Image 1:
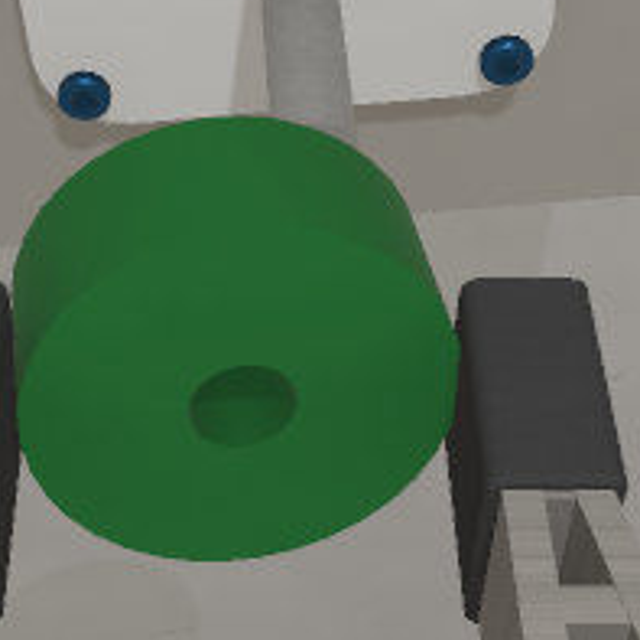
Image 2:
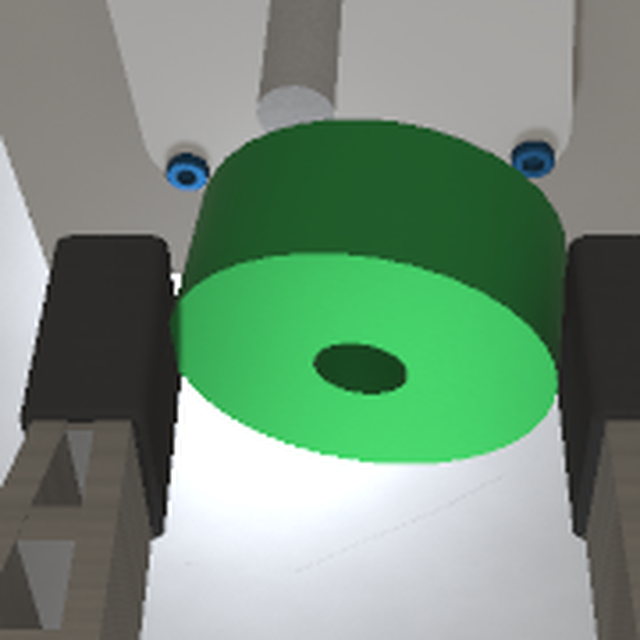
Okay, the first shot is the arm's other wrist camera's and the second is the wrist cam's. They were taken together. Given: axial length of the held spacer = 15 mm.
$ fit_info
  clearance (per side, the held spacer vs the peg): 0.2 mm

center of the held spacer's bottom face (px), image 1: (218, 287)
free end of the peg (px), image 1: (315, 155)
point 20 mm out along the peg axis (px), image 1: (331, 312)
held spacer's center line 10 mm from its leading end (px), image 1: (234, 366)
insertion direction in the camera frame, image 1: [-0.03, -0.67, 0.74]
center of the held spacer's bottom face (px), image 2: (382, 237)
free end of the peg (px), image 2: (295, 114)
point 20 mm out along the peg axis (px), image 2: (282, 260)
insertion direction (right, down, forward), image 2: [0.03, -0.71, 0.70]
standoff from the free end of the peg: 16.7 mm
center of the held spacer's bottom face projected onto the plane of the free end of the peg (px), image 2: (386, 116)
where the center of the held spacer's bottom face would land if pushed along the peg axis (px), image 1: (213, 158)
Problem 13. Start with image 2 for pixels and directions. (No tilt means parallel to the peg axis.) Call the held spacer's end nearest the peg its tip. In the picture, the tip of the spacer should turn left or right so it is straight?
left
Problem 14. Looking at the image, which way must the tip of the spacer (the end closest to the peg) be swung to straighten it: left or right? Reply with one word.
left
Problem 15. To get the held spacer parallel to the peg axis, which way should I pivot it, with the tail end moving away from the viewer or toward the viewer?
toward
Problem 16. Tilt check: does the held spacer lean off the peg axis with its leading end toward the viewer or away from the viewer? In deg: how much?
6 degrees toward
